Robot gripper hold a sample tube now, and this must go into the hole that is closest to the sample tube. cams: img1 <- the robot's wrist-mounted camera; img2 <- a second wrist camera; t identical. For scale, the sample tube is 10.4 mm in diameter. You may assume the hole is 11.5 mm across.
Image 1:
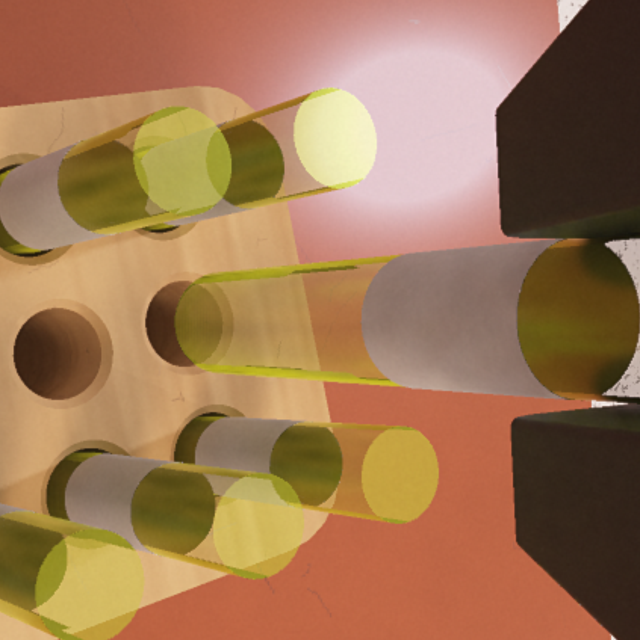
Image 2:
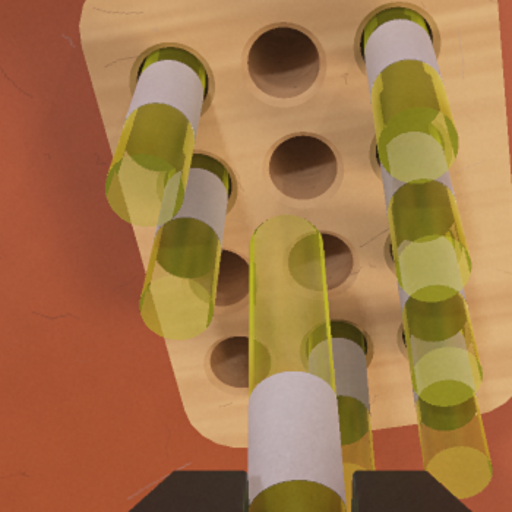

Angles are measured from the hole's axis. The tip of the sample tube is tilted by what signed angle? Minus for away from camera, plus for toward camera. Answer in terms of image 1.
-4°
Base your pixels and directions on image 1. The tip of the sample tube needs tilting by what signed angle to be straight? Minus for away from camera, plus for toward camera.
+4°
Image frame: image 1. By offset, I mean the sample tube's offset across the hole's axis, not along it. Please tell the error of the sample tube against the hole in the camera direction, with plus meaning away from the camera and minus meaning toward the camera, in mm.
+4 mm
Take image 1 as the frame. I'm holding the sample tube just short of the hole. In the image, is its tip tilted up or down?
Up
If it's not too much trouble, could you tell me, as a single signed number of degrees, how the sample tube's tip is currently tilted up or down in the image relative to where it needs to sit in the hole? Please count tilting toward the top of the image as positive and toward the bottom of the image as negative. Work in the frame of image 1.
+2°
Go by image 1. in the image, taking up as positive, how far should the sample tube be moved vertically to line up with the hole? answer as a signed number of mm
-2 mm
